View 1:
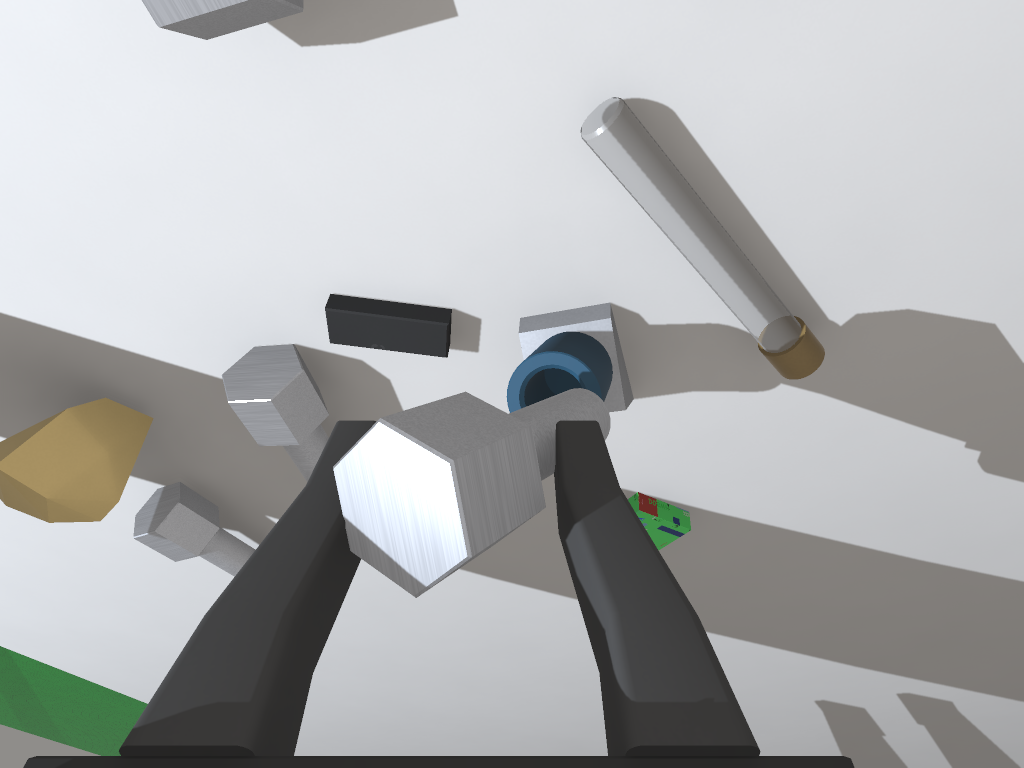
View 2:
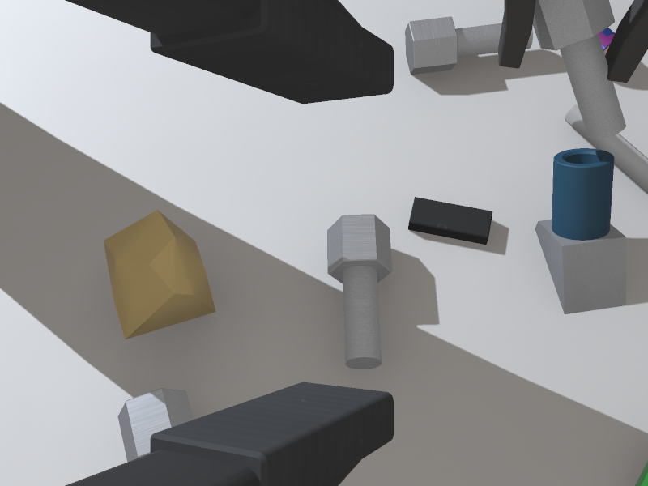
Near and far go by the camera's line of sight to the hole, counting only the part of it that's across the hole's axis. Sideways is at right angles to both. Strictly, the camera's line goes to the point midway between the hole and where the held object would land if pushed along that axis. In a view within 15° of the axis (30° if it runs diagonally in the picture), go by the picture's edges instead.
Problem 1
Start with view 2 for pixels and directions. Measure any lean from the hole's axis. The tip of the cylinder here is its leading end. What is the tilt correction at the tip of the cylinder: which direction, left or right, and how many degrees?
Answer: Left, 18°

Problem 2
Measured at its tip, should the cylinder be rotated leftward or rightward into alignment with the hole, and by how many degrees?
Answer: Leftward, 18°

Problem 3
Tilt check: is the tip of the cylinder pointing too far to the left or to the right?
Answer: right

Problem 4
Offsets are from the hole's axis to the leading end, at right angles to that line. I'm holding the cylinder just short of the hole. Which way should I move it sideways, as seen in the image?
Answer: Left.

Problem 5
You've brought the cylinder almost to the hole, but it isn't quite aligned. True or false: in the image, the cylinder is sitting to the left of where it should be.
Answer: False

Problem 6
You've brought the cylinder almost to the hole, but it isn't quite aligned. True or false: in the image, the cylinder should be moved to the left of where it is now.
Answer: True
